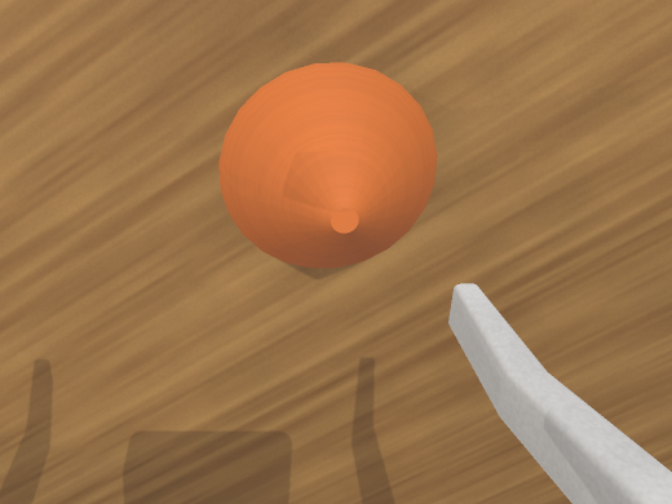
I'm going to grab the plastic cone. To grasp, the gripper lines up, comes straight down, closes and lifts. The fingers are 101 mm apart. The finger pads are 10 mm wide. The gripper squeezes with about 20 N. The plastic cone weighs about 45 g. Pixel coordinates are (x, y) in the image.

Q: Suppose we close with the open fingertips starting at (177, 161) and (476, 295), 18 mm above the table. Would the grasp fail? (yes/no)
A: yes
